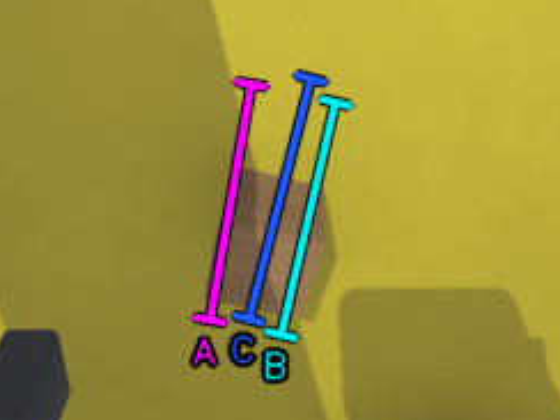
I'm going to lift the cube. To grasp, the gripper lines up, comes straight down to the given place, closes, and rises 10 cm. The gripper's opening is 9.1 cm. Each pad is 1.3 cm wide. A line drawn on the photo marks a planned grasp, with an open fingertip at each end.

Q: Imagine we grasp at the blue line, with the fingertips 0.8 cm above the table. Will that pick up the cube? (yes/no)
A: yes
